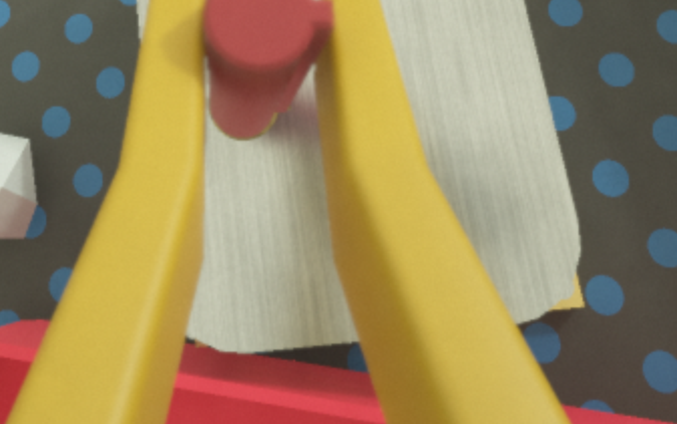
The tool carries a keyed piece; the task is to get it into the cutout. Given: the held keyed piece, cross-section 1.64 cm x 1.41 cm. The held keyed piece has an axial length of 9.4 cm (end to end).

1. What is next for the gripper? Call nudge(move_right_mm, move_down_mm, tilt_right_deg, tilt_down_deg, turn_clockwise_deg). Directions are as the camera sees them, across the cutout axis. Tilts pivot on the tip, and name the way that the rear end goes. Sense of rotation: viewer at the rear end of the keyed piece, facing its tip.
nudge(-0.1, -0.6, -12, 1, -7)
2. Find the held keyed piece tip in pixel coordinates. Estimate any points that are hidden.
(242, 104)
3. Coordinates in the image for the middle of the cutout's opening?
(243, 102)
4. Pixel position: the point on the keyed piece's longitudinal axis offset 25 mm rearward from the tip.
(245, 88)
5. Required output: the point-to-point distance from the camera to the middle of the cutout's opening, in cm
21.2 cm
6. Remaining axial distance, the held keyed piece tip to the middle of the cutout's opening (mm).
Unclear from nearly end-on: probably 0 to 20 mm. A look from the side would help.
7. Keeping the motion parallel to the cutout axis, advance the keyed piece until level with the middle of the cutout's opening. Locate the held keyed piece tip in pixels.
(243, 105)
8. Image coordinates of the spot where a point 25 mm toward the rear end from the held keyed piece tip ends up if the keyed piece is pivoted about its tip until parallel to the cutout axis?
(219, 92)
